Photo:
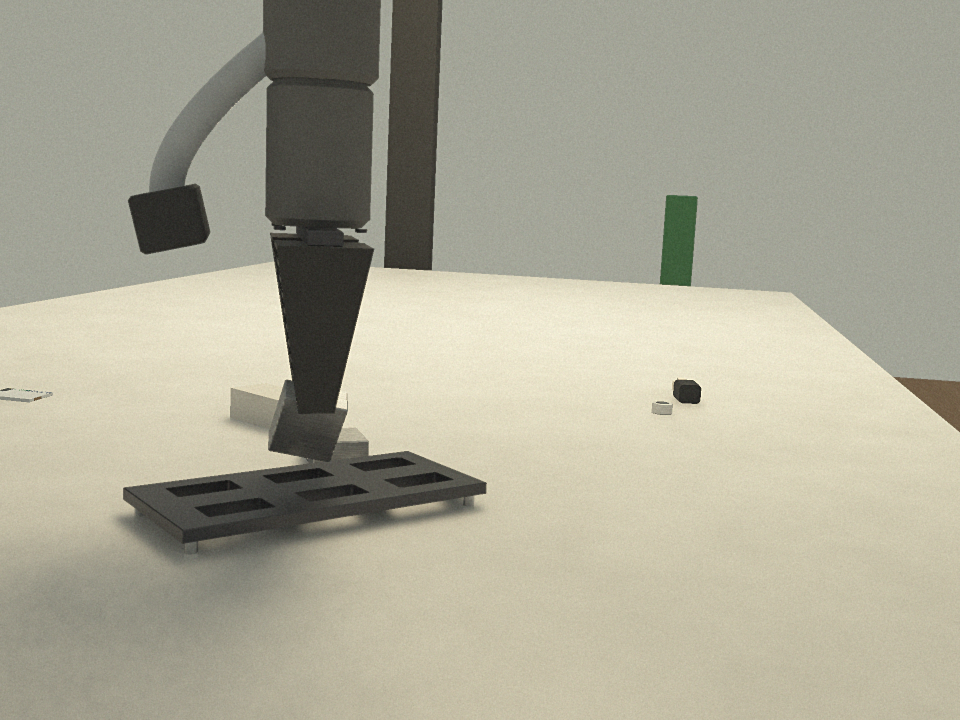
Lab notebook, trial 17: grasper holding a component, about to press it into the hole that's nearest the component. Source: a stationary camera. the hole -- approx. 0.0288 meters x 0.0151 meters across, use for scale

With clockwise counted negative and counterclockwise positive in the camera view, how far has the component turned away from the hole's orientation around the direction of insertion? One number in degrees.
-25°

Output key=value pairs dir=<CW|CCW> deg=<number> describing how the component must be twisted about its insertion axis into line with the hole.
dir=CCW deg=25

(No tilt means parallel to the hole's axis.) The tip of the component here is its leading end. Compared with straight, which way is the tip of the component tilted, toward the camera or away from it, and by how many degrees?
Away from the camera, 24°

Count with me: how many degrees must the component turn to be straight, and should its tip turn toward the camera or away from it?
24 degrees, toward the camera.

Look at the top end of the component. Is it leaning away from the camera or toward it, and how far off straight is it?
Toward the camera, 24 degrees

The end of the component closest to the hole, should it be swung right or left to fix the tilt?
It should be swung right.

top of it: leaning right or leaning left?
right
